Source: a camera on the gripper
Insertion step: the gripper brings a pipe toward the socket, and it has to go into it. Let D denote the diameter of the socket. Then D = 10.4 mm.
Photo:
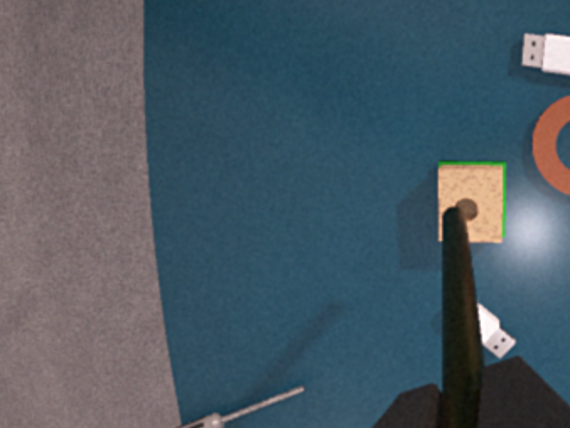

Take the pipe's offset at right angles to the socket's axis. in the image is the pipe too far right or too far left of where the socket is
too far left

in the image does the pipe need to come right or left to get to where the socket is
right

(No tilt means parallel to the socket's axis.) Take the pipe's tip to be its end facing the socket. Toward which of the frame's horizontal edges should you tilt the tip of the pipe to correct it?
Toward the bottom edge

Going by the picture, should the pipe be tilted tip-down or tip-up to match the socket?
tip-down
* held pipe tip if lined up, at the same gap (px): [459, 229]
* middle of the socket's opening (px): [466, 210]

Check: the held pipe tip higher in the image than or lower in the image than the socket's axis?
higher

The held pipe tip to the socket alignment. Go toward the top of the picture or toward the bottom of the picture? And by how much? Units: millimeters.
4.3 mm down
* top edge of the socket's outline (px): [466, 198]
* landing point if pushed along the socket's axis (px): [461, 200]
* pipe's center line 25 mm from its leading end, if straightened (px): [447, 234]
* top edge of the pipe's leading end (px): [454, 206]

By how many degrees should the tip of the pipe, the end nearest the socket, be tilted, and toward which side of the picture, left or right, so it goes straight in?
6° to the right

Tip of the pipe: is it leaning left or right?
Left.
